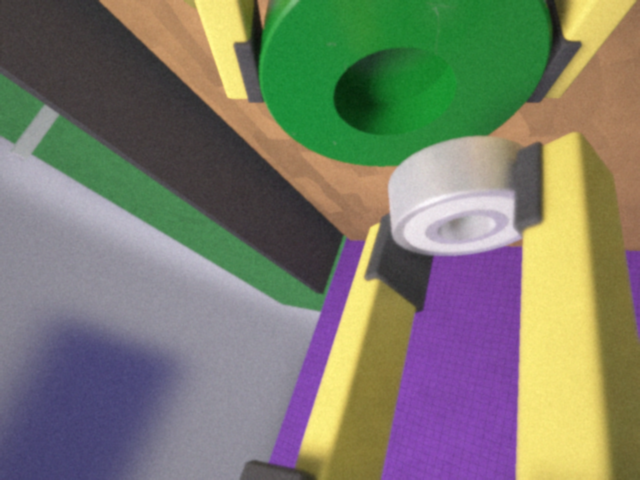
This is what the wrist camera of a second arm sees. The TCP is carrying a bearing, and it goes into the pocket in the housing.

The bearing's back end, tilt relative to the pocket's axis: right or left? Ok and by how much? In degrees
right, 2 degrees

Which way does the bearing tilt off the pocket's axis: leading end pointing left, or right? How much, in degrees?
left, 2 degrees

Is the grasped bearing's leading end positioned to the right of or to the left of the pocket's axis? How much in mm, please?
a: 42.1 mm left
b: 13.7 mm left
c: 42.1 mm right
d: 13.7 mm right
d

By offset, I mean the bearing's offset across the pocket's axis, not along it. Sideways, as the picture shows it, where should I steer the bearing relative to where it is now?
Further left

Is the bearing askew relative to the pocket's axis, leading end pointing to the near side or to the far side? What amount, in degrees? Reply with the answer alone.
far side, 1 degree
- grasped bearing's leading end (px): (457, 180)
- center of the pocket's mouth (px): (393, 97)
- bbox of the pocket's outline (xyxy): [333, 47, 455, 135]
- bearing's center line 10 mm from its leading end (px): (463, 217)
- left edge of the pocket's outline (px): (335, 108)
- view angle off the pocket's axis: 48 degrees
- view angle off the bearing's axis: 59 degrees
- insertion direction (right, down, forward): [0.02, -0.92, 0.39]
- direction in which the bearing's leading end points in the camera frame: [0.00, -0.91, 0.42]
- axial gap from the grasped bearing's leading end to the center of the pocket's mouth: 28.2 mm
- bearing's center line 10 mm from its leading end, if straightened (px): (462, 218)
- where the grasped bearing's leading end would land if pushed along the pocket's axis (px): (445, 89)
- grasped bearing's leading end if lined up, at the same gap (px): (399, 186)
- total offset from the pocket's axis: 13.7 mm
